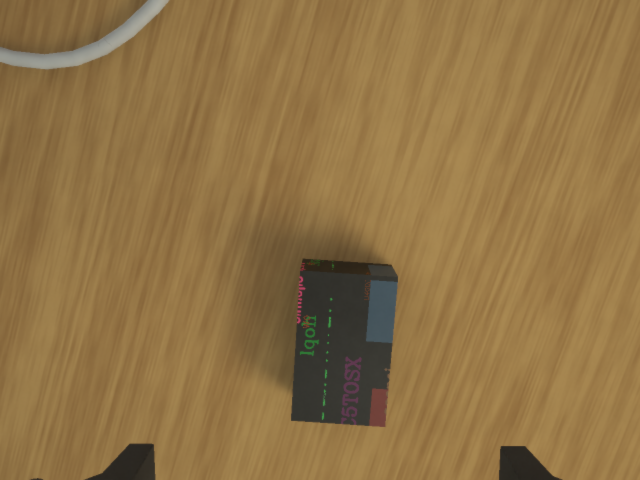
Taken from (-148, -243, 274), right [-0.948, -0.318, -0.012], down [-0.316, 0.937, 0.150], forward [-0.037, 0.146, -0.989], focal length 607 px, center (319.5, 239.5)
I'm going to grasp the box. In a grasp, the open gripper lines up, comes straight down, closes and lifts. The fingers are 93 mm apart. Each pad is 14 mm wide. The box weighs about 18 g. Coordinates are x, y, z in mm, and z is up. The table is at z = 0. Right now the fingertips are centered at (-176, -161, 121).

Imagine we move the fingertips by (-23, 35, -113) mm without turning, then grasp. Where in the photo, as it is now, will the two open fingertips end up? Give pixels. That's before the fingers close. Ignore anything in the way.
(249, 422) and (450, 423)

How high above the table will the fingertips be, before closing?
8 mm

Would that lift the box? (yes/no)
no
